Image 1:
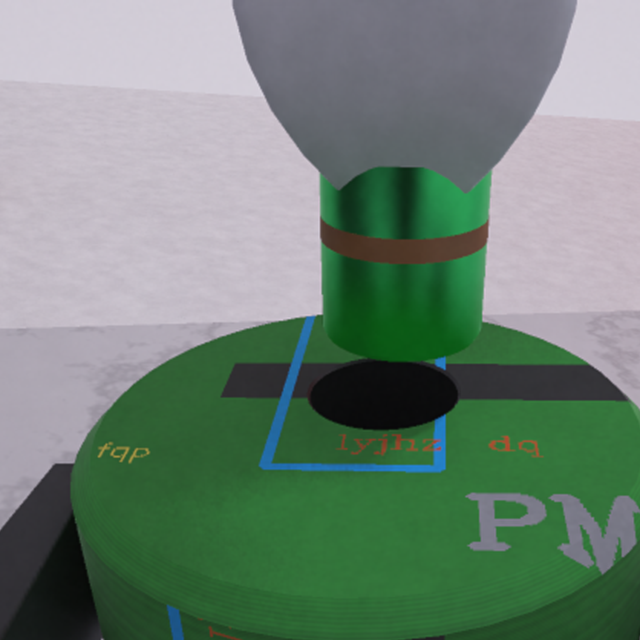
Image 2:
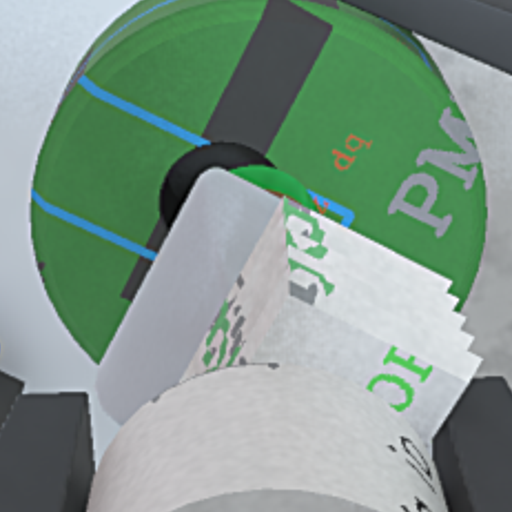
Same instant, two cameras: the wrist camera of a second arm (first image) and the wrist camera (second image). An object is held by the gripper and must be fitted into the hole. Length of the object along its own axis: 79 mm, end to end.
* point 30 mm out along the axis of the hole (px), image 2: (220, 310)
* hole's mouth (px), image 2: (223, 204)
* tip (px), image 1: (401, 329)
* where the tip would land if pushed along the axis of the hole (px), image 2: (254, 201)
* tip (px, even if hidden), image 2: (255, 226)
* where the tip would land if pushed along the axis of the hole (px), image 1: (402, 406)
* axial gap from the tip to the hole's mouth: 8 mm
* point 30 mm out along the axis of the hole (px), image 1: (376, 81)
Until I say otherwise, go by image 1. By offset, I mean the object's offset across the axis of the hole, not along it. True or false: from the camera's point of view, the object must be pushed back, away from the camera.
True
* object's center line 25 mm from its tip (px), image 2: (258, 313)
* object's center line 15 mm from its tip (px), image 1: (405, 169)
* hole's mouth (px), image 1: (383, 390)
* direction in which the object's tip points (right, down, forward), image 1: [0.00, 0.87, 0.48]
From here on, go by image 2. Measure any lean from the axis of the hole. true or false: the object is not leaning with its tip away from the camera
false
